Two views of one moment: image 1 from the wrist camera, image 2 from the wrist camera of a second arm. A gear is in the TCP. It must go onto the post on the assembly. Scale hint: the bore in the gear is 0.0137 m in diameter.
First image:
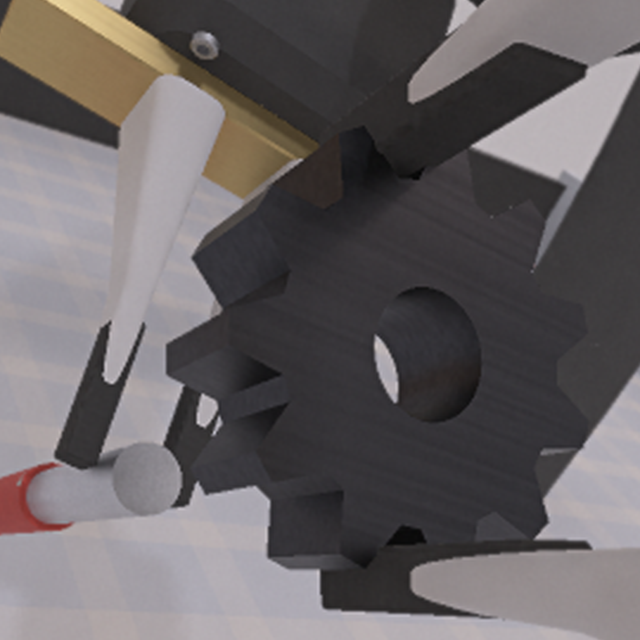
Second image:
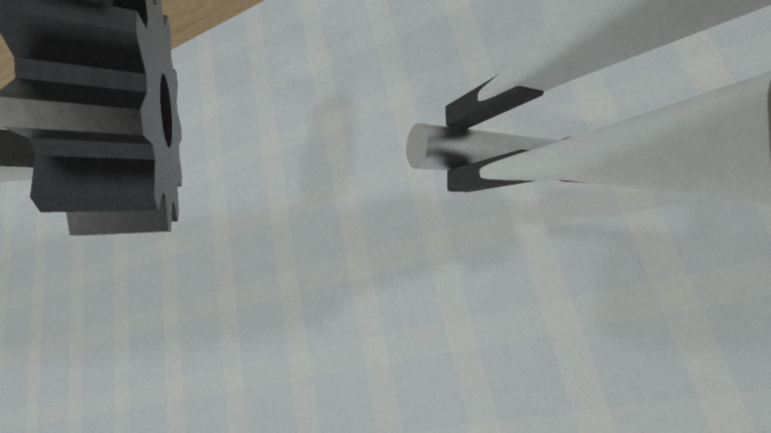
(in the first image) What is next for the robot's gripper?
Tilt the gear's rear end 3 degrees towards the camera, pivoting on its leading end. Move the gear 6.3 mm down in the image and 4.2 mm towards the camera. Then push it straight on.
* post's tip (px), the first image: (147, 478)
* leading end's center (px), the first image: (349, 381)
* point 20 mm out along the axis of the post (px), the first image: (194, 469)
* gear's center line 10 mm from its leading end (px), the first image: (407, 362)
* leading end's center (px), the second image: (166, 111)
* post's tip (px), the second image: (416, 146)
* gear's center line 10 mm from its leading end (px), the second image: (99, 105)
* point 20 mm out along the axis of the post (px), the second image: (347, 139)
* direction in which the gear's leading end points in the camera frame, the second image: [0.89, -0.03, 0.45]
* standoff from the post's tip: 58.0 mm
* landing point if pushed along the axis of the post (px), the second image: (429, 138)
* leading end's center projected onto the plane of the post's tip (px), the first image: (160, 437)
